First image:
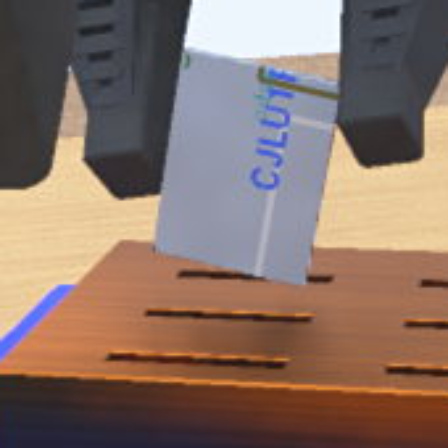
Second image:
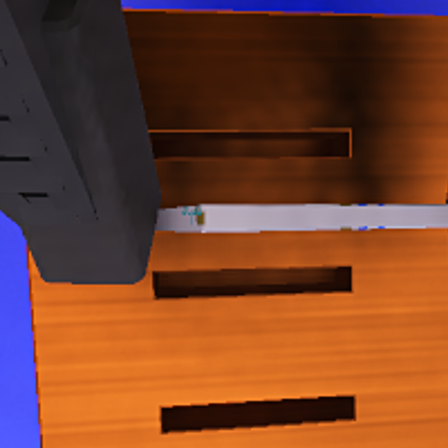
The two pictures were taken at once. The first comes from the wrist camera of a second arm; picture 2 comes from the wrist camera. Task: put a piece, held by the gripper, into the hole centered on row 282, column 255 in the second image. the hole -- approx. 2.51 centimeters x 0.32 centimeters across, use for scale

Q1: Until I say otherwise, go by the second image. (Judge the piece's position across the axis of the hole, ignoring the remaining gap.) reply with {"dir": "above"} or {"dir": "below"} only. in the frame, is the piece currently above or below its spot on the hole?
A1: {"dir": "above"}
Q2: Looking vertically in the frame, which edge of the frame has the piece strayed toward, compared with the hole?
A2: The top edge
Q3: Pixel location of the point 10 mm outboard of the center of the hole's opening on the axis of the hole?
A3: [261, 290]
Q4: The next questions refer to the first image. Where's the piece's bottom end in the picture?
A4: [229, 267]
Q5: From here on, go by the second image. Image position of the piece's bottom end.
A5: [243, 219]
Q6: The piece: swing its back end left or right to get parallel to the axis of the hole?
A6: Left
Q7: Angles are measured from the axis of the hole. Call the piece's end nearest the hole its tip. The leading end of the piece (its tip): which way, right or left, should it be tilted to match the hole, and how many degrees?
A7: Right, 12°
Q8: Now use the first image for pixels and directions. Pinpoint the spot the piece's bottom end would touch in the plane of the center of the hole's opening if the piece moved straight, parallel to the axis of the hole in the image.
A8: [230, 295]
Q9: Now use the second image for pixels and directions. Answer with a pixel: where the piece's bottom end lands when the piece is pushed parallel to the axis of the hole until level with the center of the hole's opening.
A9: [241, 218]
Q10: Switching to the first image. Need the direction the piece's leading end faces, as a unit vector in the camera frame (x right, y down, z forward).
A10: [-0.19, 0.93, 0.33]
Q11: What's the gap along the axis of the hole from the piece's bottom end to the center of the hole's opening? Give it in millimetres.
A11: 4.6 mm
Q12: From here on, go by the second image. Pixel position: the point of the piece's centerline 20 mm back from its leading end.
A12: [298, 217]
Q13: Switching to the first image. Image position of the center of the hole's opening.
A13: [227, 315]
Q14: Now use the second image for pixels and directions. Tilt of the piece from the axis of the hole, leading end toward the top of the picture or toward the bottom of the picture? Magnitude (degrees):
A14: 1 degree down
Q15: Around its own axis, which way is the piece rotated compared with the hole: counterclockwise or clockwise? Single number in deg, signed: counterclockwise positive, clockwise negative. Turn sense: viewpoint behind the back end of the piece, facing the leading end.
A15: -1
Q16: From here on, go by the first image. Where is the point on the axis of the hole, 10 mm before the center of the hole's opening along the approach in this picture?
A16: [223, 251]
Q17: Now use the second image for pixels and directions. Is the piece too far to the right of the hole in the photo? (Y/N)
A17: N
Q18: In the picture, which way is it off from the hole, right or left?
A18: left
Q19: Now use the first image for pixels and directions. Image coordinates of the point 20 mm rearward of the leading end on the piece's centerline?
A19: [250, 143]
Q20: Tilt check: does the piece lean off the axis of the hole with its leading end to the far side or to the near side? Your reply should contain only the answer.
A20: Far side
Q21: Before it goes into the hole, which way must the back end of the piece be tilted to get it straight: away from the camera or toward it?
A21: The back end must be tilted 2° away from the camera.
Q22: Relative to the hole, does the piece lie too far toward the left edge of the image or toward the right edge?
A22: It lies too far toward the right edge.
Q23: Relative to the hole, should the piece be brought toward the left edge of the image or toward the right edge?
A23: It should be brought toward the left edge.
